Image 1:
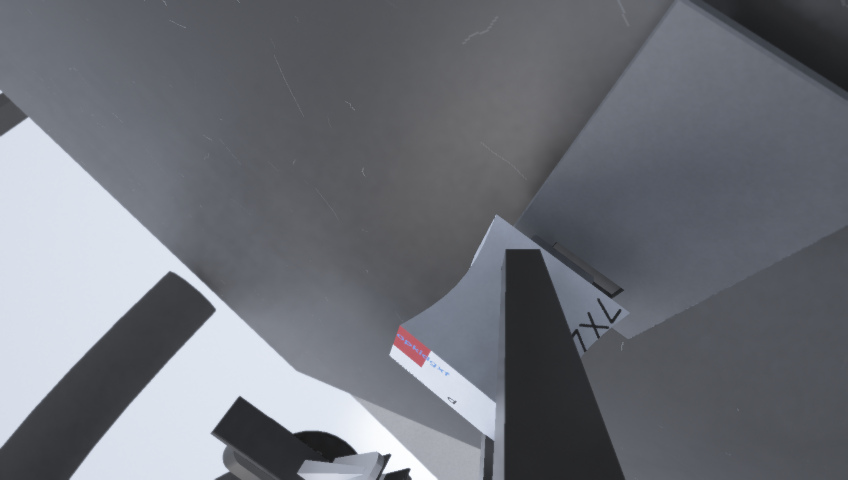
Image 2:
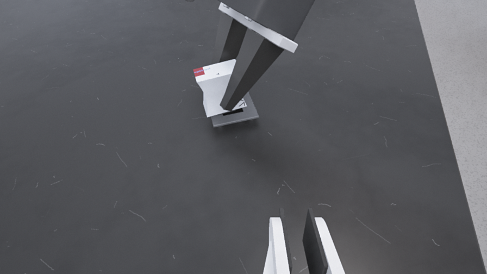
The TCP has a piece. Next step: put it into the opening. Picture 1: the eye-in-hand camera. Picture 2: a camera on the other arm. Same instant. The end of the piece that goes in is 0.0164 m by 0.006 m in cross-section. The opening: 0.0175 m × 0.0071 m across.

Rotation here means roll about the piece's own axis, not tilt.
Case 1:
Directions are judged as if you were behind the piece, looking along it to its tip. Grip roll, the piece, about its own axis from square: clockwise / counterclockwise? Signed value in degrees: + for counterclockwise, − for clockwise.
-11

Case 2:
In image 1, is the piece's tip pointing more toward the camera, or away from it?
Away

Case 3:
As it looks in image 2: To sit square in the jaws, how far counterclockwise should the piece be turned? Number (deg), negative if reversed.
11
